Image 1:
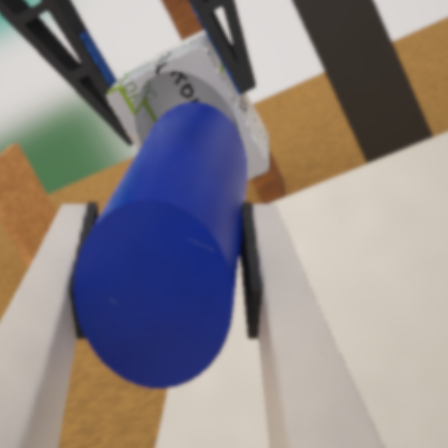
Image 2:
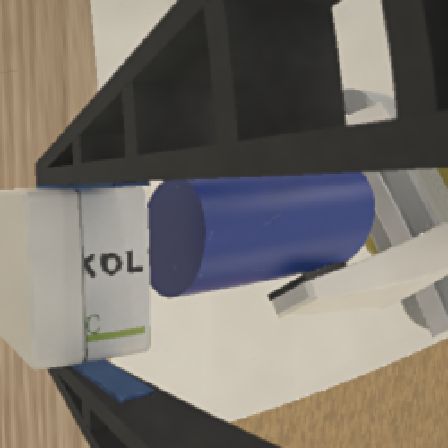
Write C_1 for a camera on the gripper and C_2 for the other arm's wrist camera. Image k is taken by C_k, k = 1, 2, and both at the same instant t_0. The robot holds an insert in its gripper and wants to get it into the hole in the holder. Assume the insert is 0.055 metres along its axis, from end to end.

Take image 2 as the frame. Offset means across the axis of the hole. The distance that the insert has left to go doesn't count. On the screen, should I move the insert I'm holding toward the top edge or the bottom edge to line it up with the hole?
bottom

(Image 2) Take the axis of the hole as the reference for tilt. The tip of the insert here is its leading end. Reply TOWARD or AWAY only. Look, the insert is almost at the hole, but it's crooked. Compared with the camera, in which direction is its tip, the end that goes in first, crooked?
AWAY

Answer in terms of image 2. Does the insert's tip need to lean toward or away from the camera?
It needs to lean toward the camera.

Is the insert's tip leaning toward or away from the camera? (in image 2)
It's leaning away from the camera.

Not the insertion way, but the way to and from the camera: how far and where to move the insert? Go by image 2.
4.0 mm closer to the camera

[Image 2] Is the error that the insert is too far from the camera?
Yes
